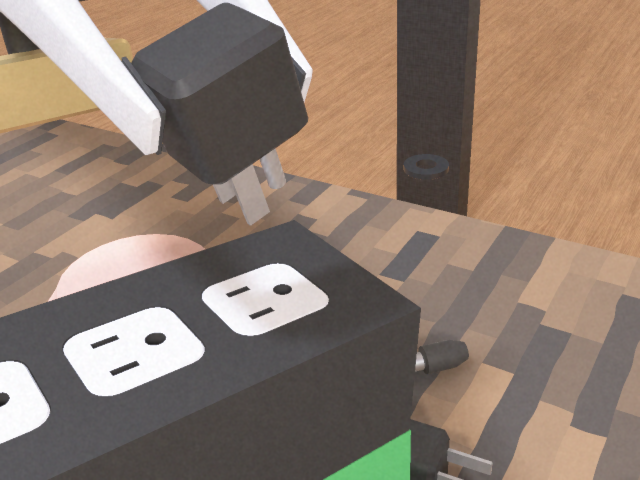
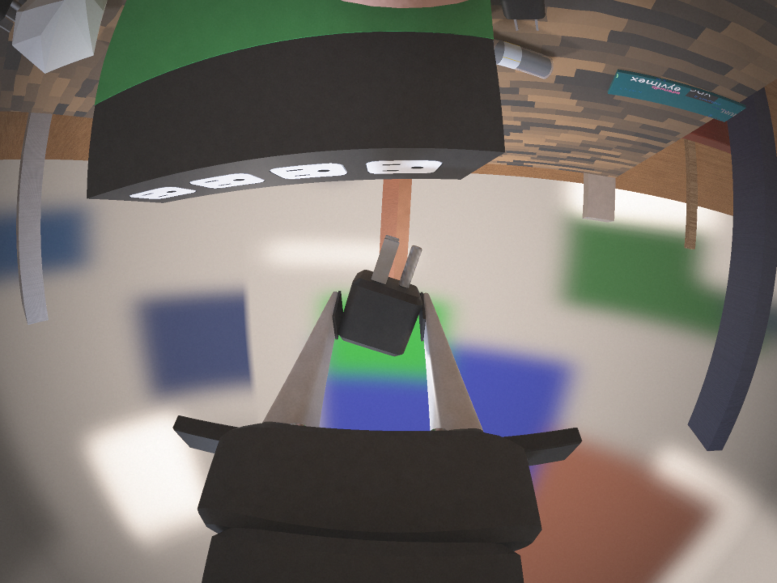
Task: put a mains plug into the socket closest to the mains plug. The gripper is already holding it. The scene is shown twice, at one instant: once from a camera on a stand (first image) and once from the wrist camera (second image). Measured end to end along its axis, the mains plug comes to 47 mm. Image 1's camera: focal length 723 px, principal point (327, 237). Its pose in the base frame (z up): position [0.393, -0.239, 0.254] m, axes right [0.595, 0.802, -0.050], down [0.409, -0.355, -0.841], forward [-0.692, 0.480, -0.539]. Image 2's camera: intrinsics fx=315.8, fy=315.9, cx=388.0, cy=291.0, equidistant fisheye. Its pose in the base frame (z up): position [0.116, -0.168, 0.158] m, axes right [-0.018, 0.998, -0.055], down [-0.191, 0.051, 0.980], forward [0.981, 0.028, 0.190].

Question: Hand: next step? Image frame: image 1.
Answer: Swing the mains plug's back end 14 deg right and 15 deg farther from the camera, pivoting on its leading end. Twist it 2 deg clockwise, as seen from its back end. Then slide it straight in.
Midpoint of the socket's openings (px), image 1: (265, 296)
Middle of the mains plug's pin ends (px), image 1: (260, 196)
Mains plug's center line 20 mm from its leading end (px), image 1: (238, 136)
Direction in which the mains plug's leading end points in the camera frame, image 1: [0.20, 0.68, 0.71]
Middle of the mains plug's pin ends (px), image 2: (404, 242)
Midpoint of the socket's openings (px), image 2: (403, 167)
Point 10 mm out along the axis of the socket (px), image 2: (403, 190)
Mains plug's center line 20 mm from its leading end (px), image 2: (389, 285)
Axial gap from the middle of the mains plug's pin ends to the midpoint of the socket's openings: 32 mm
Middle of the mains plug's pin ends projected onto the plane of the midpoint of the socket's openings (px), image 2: (402, 167)
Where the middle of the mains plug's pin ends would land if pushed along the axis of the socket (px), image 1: (264, 296)
